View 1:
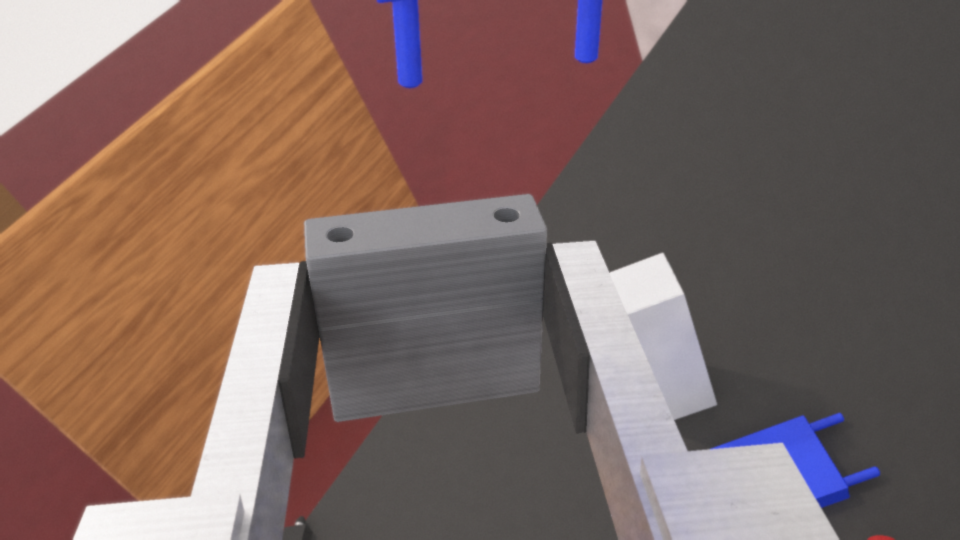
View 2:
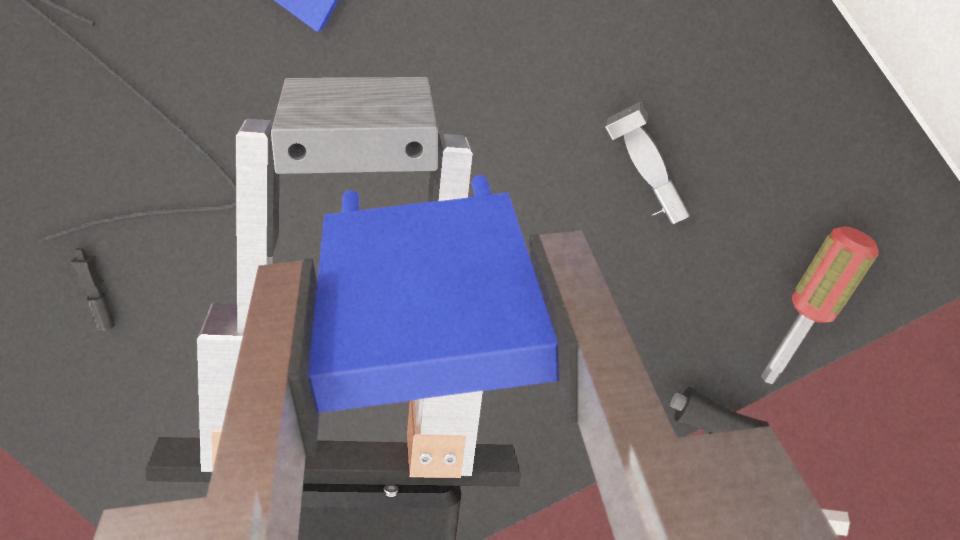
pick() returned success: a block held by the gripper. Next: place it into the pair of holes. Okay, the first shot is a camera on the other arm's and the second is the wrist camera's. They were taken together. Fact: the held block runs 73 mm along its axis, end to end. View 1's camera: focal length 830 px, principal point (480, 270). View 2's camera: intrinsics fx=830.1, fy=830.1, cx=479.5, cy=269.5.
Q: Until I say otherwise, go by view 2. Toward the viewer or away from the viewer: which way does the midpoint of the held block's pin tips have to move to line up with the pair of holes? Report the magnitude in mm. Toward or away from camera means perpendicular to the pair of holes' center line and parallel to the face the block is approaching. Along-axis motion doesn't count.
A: 1.6 mm away
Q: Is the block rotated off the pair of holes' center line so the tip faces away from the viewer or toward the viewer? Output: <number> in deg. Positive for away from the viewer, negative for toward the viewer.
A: 0
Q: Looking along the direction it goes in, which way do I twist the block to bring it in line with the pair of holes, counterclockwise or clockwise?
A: Twist it 6° clockwise.
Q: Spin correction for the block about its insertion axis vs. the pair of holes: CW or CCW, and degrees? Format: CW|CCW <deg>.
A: CW 6
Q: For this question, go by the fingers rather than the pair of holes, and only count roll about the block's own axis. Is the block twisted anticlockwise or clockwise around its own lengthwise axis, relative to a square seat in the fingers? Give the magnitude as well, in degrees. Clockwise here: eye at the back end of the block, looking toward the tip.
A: 1° anticlockwise
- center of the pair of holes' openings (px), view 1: (424, 223)
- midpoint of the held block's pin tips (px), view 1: (500, 71)
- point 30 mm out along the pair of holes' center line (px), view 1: (415, 72)
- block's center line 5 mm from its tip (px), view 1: (500, 43)
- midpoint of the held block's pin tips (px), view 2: (415, 189)
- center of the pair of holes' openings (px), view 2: (356, 151)
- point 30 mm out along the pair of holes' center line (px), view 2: (354, 200)
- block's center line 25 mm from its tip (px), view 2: (421, 239)
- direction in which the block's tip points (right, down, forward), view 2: [-0.11, -0.52, 0.85]
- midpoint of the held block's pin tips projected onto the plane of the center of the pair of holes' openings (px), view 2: (410, 144)
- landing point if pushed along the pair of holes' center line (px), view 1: (499, 209)
